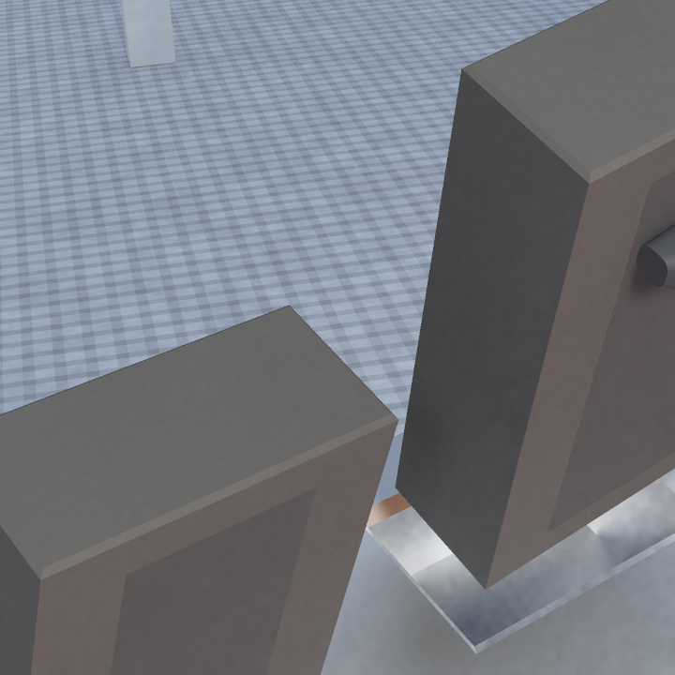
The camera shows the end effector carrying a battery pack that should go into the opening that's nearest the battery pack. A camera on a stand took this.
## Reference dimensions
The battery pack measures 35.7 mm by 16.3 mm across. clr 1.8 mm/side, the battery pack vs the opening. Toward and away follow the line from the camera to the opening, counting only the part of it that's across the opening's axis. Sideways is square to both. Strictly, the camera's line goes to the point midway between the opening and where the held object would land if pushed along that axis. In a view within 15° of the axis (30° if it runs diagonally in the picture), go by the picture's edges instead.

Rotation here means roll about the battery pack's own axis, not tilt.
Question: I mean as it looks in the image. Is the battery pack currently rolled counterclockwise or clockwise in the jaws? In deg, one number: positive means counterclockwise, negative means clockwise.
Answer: 0
